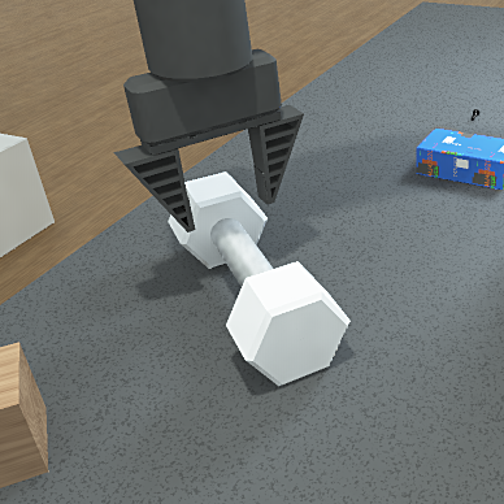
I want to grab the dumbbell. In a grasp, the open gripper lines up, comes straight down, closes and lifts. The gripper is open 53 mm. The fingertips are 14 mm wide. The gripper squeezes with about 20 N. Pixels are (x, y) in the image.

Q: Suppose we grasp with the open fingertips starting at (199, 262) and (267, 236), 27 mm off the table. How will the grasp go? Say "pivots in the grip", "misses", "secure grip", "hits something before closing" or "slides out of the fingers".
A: pivots in the grip
